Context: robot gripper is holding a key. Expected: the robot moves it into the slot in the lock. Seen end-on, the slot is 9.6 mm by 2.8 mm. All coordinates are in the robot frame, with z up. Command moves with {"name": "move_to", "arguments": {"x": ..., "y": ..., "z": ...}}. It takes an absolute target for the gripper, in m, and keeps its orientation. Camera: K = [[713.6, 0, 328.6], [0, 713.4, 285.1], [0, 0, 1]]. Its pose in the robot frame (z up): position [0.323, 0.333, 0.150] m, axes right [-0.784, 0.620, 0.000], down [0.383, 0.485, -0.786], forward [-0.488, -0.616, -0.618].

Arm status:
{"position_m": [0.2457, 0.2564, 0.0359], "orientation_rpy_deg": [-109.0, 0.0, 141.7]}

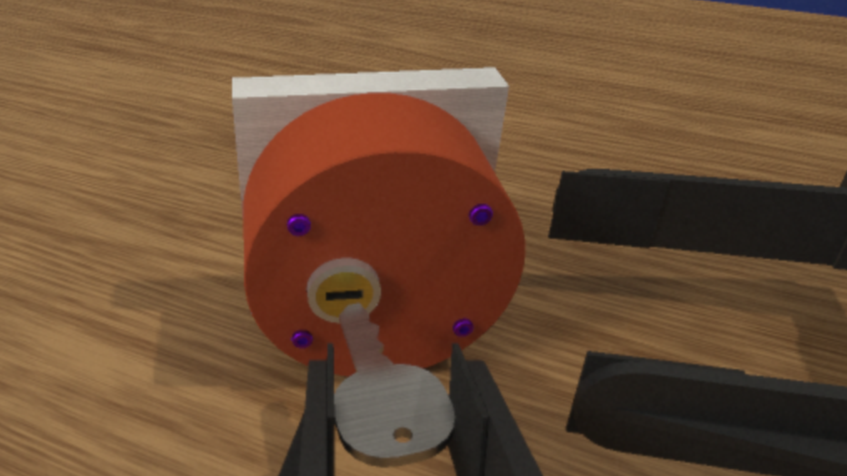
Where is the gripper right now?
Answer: [0.2457, 0.2564, 0.0359]
